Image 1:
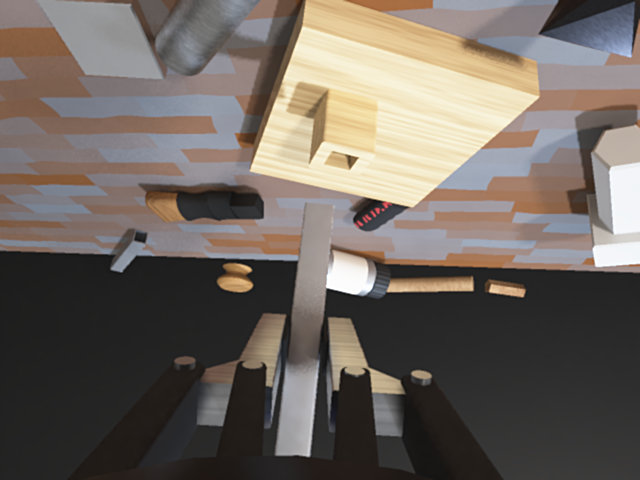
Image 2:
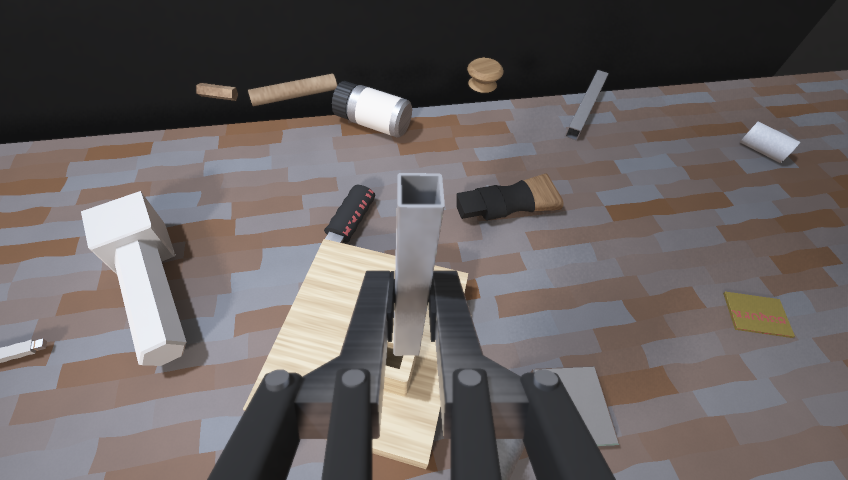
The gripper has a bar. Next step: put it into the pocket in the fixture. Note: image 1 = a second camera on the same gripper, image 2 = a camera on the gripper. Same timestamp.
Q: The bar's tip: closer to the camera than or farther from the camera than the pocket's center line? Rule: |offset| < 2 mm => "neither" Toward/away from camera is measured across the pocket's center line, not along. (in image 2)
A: closer

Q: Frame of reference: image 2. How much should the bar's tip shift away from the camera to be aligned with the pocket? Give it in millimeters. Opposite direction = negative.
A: 3

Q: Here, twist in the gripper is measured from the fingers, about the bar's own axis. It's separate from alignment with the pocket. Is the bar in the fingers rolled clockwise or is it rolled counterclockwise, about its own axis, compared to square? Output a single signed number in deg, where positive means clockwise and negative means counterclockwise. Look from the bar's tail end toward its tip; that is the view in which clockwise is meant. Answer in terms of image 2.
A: -1.4

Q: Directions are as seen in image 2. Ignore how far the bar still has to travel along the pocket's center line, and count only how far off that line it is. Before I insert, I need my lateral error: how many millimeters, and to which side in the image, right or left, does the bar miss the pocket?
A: 6 mm, right

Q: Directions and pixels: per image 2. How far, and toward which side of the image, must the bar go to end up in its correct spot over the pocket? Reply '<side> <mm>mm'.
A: left 6mm

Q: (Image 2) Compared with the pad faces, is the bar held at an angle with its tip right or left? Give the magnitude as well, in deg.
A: left, 2.6°

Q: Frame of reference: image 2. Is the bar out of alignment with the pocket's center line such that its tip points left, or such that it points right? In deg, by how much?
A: left, 0.6°

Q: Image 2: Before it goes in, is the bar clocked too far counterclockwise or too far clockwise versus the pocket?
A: counterclockwise

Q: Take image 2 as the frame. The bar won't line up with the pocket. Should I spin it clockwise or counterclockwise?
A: Spin it 16.1° clockwise.
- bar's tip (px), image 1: (319, 210)
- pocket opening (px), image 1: (341, 160)
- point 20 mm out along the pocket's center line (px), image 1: (337, 209)
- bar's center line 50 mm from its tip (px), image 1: (303, 355)
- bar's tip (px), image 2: (406, 343)
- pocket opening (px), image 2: (391, 354)
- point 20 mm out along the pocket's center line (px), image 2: (391, 337)
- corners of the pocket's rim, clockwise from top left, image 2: (383, 340), (405, 346), (399, 369), (376, 363)
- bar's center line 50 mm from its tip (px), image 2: (412, 279)
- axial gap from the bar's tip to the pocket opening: 22 mm
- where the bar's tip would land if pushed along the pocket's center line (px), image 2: (405, 362)
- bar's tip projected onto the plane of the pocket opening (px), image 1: (324, 154)

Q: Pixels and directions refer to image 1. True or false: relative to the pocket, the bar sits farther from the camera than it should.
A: False

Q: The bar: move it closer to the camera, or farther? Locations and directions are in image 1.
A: Farther

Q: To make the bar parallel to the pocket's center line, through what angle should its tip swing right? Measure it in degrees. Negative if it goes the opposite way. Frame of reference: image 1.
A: -0.6

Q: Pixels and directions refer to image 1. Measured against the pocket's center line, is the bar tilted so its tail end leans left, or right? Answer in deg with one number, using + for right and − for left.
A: -0.6
